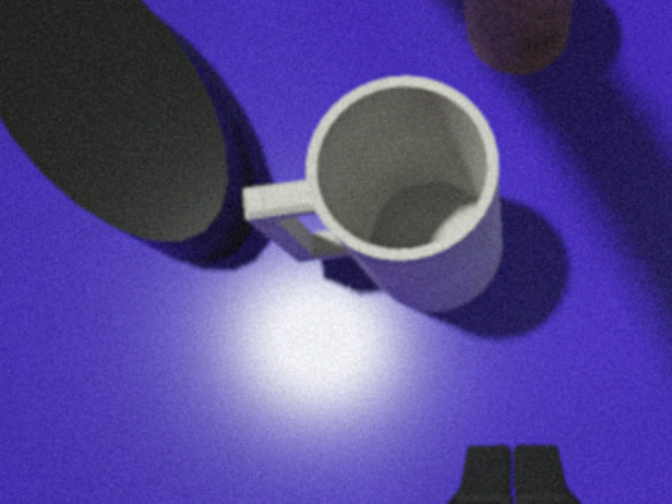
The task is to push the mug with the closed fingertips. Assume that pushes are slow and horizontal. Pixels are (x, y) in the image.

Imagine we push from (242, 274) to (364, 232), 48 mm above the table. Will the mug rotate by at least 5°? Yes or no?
No
